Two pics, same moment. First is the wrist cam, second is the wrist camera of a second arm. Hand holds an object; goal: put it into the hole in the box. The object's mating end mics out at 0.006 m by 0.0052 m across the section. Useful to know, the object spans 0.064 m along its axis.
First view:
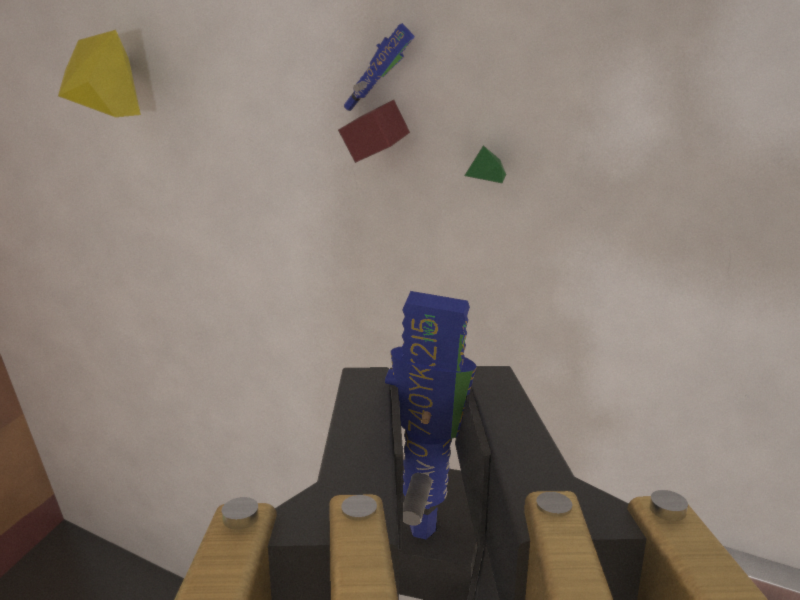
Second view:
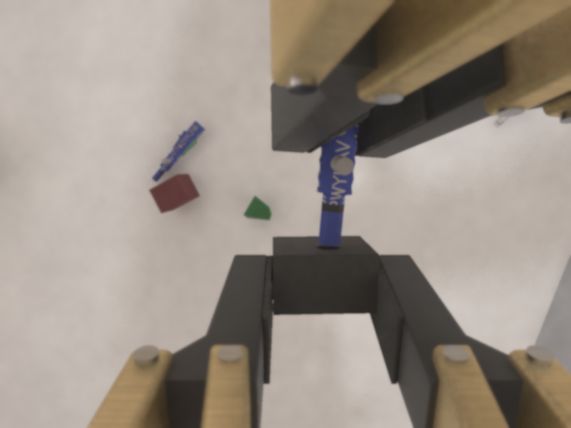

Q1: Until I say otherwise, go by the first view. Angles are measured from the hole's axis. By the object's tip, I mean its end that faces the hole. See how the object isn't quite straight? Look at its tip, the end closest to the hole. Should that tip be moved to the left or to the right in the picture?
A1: Right

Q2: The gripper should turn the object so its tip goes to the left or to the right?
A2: So the tip goes to the right.

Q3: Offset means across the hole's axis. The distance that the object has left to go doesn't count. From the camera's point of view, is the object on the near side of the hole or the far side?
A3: The near side.

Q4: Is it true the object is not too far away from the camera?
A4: Yes

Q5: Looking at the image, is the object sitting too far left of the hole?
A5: Yes

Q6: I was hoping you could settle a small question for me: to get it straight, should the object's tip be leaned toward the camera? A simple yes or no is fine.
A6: Yes

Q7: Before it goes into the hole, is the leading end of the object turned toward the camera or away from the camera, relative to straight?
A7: away

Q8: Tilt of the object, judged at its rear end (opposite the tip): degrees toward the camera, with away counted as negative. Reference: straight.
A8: 3°
